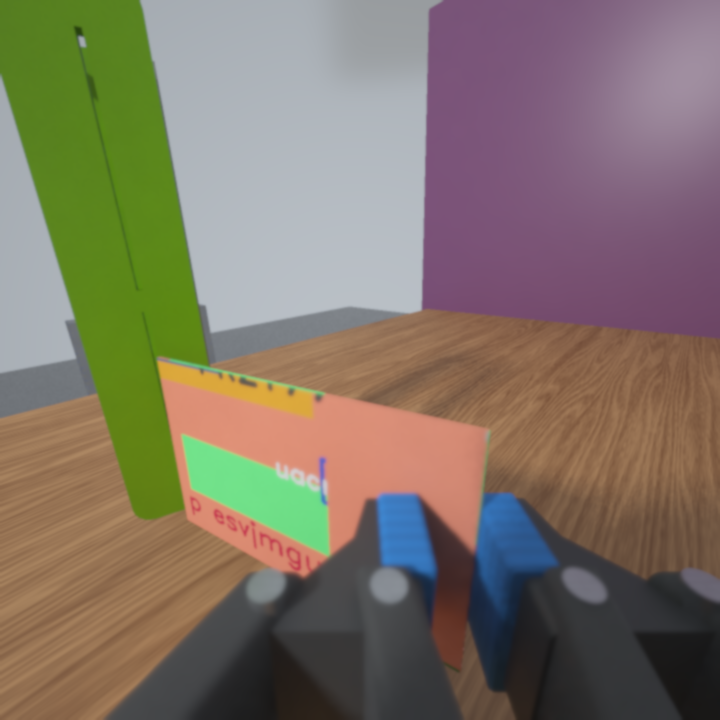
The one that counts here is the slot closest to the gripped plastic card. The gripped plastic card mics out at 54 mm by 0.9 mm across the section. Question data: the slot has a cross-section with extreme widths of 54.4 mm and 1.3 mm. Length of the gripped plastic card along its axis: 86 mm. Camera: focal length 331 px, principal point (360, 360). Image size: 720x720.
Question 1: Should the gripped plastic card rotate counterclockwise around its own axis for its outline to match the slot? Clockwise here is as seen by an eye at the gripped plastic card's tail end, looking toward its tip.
yes

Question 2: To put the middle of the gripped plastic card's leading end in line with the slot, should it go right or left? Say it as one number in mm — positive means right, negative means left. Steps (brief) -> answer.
Tip at (174, 444), slot at (166, 404)
Gap along the axis ≈ 1.7 mm
Pushed straight in, it lands at (174, 441)
Its miss has a component of 9.9 px right
Scale that way ≈ 3.89 px/mm
Offset = 9.9 / 3.89 = 2.5 mm
Answer: -2.5

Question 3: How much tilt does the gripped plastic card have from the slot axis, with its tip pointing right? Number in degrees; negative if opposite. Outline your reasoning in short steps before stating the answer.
Tip at (174, 444)
50 mm back along its center line: (310, 499)
If it were straight, that would be at (171, 584)
The difference has a component of 144.0 px right
At about 5.31 px/mm, that's 144.0 / 5.31 = 27.1 mm
Its tail end leans asin(27.1 / 50) = 33° that way, so its tip points left
Answer: -33

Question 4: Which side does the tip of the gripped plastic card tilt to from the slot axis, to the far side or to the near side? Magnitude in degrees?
7 degrees to the far side

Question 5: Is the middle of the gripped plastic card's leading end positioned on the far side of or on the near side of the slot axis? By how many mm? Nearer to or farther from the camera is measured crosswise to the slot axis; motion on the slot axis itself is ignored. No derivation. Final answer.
11.9 mm to the far side

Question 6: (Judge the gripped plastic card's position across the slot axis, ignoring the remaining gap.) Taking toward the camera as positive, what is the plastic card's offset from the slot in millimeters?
-11.9 mm
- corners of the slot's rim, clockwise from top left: (142, 315), (148, 315), (186, 479), (182, 481)
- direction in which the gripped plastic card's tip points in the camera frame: [-0.88, -0.14, 0.46]
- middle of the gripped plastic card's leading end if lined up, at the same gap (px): (166, 407)
